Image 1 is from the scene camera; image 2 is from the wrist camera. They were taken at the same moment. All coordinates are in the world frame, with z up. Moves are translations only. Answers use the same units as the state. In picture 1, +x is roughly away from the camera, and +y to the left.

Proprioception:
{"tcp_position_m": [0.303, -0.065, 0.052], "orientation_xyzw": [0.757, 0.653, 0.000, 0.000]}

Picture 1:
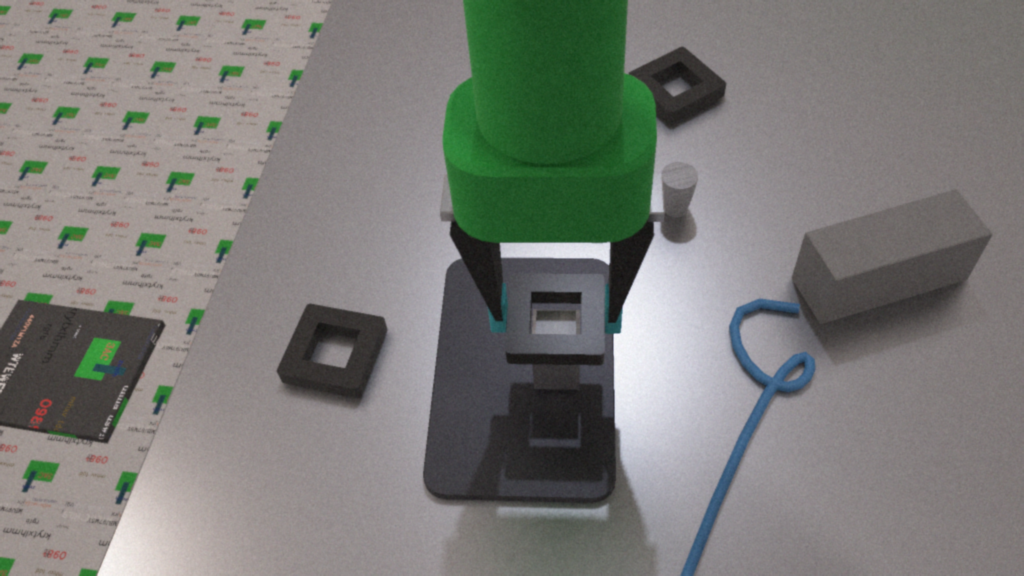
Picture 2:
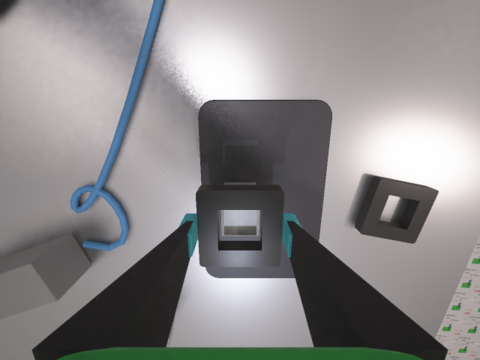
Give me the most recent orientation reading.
[0.757, 0.653, 0.000, 0.000]

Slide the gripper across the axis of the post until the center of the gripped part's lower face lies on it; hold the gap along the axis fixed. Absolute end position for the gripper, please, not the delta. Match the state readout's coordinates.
[0.303, -0.065, 0.052]
